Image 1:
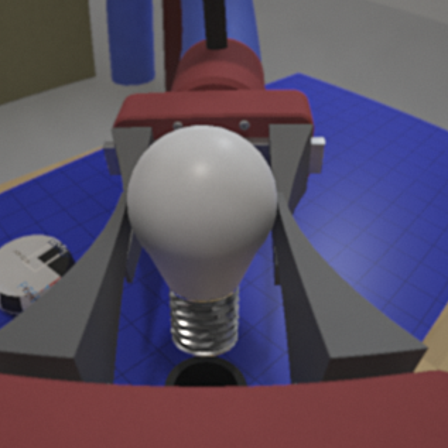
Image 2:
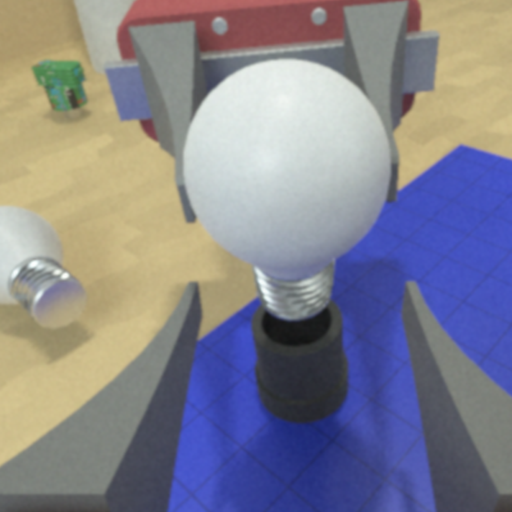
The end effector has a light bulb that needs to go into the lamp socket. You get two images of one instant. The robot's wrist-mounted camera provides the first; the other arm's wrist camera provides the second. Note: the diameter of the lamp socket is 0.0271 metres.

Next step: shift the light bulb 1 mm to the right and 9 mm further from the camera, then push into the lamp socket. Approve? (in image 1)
Not yet. That move goes the wrong way. Tilt the light bulb's top 17 deg nearer to the camera, pivoting on its lower end. Move the light bulb 1 mm to the right and 9 mm nearer to the camera. Then slide it straight in.
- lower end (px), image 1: [204, 337]
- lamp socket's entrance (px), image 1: [205, 388]
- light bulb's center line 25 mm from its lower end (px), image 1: [203, 282]
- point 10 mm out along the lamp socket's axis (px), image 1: [205, 376]
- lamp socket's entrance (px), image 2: [296, 319]
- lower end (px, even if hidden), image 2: [294, 288]
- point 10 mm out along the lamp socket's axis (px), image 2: [294, 300]
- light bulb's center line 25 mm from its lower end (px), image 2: [292, 244]
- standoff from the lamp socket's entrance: 25 mm
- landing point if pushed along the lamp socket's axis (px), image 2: [299, 337]
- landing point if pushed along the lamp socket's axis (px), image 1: [204, 370]
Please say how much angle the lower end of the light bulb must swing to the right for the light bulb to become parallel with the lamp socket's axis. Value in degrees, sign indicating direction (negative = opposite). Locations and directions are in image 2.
+1
